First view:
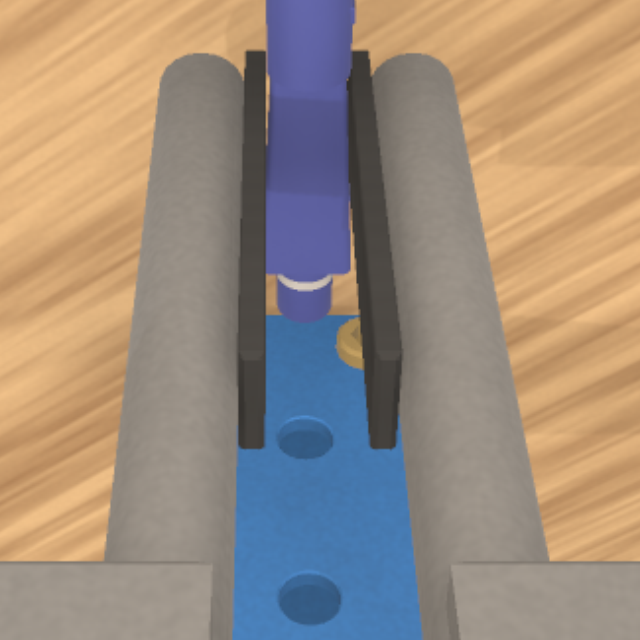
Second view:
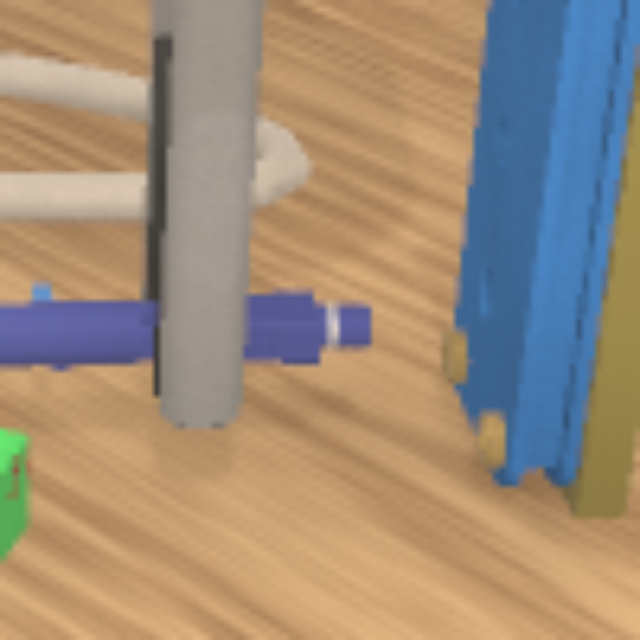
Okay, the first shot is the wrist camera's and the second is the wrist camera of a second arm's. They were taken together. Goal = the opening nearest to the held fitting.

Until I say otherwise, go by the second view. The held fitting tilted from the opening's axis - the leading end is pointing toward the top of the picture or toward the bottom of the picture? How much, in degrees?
0 degrees
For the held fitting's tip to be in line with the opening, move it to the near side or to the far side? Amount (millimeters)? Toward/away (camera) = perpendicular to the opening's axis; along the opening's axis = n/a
1.8 mm to the near side
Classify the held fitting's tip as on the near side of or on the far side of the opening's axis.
Far side
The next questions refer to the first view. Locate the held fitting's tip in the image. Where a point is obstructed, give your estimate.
(304, 305)
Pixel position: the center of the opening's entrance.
(305, 437)
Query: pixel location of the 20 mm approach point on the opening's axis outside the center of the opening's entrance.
(308, 287)
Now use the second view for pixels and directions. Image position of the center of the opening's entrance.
(485, 292)
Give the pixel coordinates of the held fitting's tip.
(368, 325)
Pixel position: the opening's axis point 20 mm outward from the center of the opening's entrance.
(322, 296)
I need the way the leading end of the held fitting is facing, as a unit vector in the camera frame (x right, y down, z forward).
[0.98, -0.03, 0.21]
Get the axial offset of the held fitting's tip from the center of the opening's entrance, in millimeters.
14.2
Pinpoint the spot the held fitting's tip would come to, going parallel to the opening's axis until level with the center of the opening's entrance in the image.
(482, 322)
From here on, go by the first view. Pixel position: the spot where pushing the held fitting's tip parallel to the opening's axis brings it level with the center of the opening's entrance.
(302, 408)
